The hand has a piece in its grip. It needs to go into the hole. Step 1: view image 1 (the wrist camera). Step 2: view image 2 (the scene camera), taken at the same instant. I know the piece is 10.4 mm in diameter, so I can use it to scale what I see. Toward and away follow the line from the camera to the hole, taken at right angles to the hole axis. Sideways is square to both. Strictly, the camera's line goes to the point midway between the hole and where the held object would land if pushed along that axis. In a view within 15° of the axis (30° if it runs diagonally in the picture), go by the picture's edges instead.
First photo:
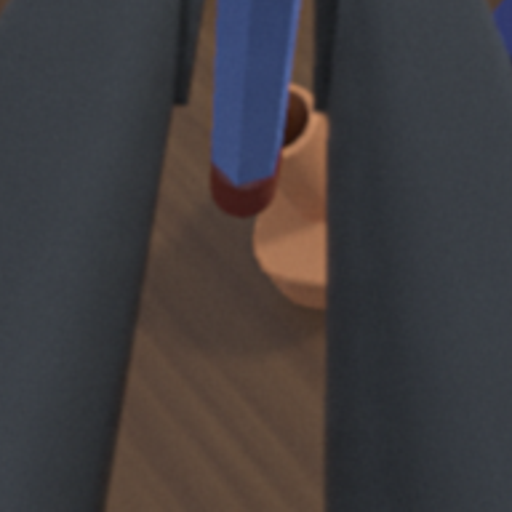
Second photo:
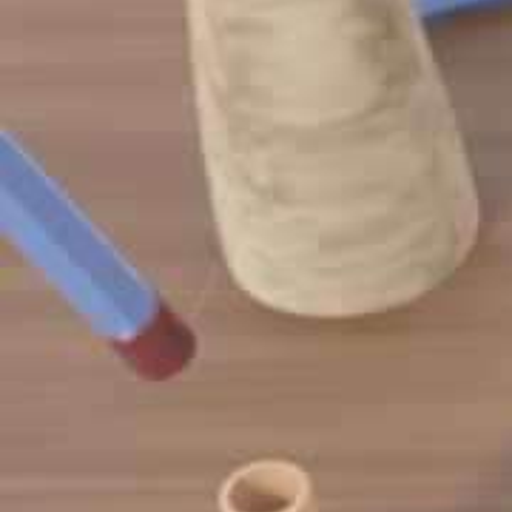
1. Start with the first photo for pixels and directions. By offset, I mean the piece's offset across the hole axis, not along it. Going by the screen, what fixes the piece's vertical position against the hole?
Bring it higher
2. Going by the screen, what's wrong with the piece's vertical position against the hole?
It's low
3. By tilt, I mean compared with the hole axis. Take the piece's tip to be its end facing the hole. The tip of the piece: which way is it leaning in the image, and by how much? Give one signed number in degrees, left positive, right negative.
19°
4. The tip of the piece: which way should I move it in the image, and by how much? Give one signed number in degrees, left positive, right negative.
-19°
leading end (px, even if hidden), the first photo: (243, 186)
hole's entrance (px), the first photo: (278, 119)
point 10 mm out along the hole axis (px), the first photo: (261, 94)
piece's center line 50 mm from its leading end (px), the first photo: (257, 32)
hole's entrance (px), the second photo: (264, 491)
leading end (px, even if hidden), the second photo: (167, 355)
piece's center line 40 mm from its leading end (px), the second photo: (29, 208)
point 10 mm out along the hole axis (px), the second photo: (250, 445)
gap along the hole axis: 17.1 mm
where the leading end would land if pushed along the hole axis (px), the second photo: (192, 435)
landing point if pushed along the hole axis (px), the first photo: (275, 225)
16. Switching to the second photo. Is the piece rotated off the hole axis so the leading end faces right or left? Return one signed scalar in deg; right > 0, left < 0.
+17
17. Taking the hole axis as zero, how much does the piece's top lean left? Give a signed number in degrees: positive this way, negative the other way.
+17
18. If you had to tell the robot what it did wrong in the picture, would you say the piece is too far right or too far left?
I'd say it's too far left.
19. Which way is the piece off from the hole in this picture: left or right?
left
